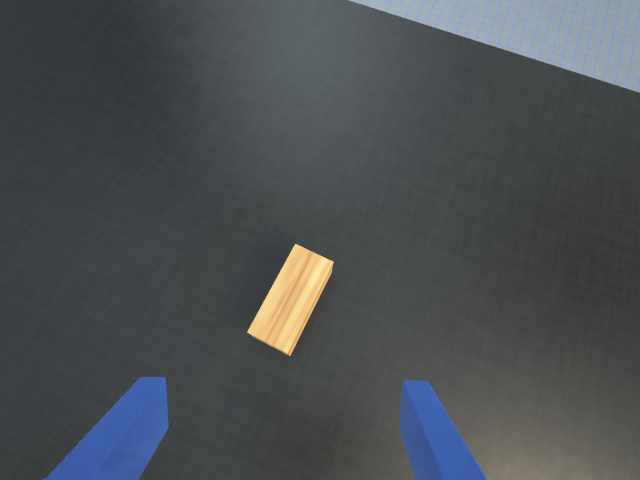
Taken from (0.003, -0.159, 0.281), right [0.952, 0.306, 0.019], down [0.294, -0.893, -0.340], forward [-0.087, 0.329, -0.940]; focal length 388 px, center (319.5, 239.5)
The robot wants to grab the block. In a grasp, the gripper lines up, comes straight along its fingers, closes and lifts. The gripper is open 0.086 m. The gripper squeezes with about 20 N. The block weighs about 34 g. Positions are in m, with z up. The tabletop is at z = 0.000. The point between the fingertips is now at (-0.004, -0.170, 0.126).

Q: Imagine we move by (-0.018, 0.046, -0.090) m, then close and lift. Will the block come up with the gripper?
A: No

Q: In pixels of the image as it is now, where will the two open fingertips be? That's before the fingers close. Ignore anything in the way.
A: (222, 309) and (359, 311)
